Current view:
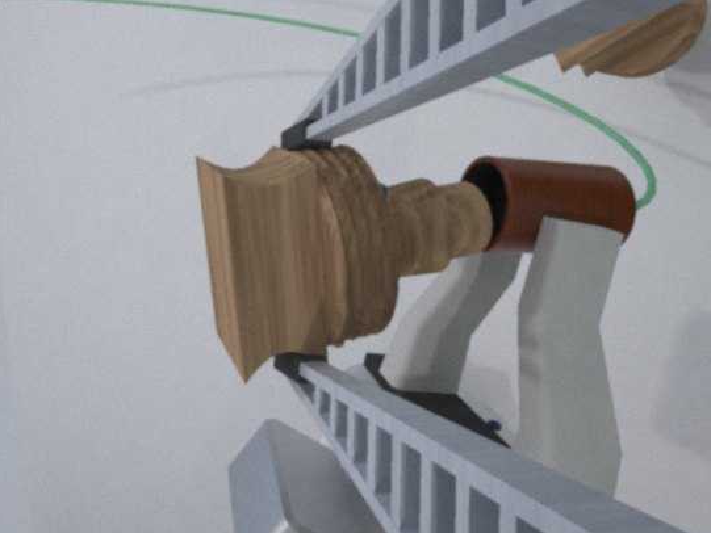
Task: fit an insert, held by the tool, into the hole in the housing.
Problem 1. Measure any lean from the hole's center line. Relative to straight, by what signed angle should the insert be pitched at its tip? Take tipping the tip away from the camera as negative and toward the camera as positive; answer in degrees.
+2°

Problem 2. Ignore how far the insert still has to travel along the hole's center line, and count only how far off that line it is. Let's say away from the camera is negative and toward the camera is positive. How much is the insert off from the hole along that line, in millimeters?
-1.6 mm

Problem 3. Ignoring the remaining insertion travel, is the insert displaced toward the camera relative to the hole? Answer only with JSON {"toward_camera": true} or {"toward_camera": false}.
{"toward_camera": false}

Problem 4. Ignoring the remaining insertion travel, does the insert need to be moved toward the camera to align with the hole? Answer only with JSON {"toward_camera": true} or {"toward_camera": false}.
{"toward_camera": true}

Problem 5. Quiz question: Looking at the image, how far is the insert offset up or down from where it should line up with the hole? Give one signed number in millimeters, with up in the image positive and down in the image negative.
-3.9 mm

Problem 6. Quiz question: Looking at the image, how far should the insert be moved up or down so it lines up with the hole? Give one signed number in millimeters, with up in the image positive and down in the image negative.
+3.9 mm

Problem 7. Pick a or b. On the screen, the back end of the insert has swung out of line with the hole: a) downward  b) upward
a

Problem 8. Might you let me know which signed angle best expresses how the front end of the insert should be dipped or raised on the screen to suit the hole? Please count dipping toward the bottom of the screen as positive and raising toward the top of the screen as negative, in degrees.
+12°
